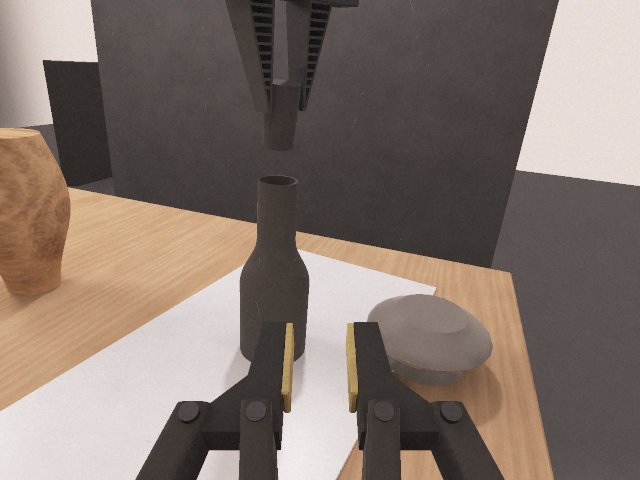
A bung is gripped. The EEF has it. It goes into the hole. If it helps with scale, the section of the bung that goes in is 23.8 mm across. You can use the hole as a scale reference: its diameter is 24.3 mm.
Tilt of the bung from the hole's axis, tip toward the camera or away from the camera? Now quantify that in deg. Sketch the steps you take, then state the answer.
If it were straight, the bung would be seen about 80° from end-on
It's seen about 74° from end-on
Its tail end leans 80 - 74 = 6° toward the camera, so its tip points away from the camera
Answer: away, 6 degrees
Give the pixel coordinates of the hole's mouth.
x=278, y=180
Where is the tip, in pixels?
x=277, y=146
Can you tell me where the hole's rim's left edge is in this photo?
x=260, y=179
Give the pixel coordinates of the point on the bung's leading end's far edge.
x=277, y=141
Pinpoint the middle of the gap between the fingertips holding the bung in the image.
x=281, y=111
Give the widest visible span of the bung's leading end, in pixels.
31 px
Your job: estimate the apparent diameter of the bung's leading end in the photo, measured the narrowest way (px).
9 px
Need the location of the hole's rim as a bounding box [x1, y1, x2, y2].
[260, 175, 295, 184]
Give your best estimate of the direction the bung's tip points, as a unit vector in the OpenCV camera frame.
[-0.12, 0.87, 0.48]
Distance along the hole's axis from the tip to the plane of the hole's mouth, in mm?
20.1 mm
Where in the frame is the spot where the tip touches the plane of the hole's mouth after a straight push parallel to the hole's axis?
x=276, y=174
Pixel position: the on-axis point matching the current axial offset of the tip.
x=279, y=150
